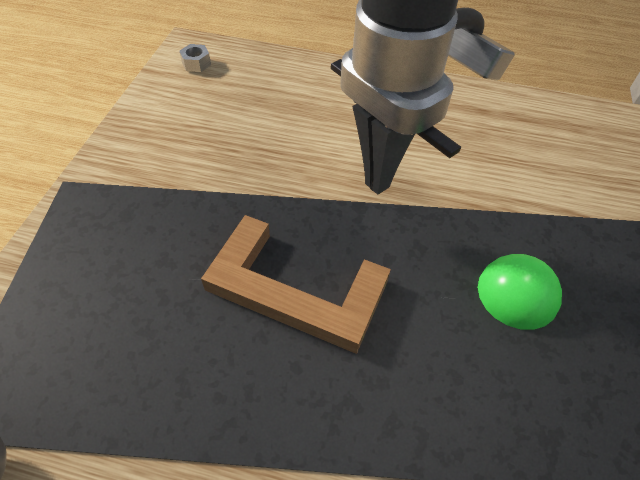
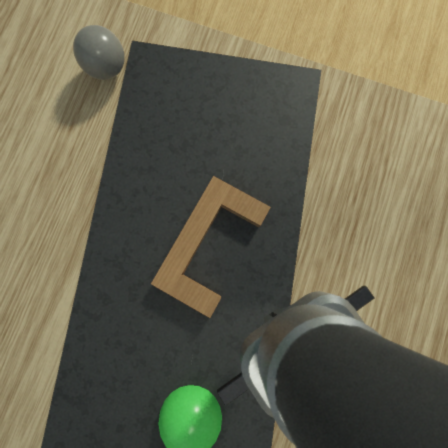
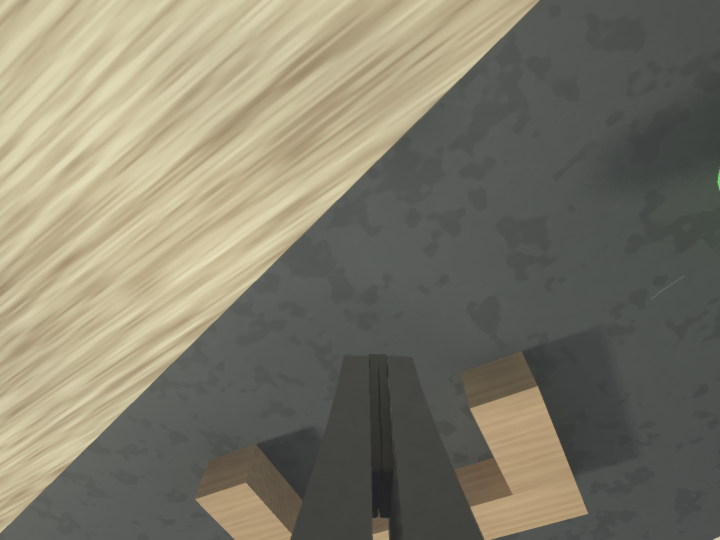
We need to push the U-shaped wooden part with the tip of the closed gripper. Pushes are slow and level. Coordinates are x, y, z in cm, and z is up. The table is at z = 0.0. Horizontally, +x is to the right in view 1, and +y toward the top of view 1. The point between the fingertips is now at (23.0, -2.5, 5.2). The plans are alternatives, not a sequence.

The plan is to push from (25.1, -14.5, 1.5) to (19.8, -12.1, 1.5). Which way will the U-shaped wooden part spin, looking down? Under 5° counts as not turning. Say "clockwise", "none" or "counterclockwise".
none

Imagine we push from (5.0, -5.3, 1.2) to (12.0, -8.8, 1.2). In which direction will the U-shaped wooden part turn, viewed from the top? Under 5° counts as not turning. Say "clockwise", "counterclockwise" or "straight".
straight

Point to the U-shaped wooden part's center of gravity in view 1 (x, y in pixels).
(292, 288)

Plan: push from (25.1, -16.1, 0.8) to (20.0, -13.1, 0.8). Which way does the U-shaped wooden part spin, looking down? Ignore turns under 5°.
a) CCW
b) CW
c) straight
c

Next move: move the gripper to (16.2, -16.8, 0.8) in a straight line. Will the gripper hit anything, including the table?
Yes.

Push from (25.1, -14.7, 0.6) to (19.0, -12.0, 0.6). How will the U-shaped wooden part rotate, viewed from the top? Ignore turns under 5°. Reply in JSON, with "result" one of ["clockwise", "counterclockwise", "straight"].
{"result": "straight"}

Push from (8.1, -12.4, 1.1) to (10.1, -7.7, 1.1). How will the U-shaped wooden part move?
It slides, and turns clockwise by about 20° (seen from above).

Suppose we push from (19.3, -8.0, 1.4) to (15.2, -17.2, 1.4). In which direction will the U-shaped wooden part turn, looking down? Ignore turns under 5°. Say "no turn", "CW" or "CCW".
CW

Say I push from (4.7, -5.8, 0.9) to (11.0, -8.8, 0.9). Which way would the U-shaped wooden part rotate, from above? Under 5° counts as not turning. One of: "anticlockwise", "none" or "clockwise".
none
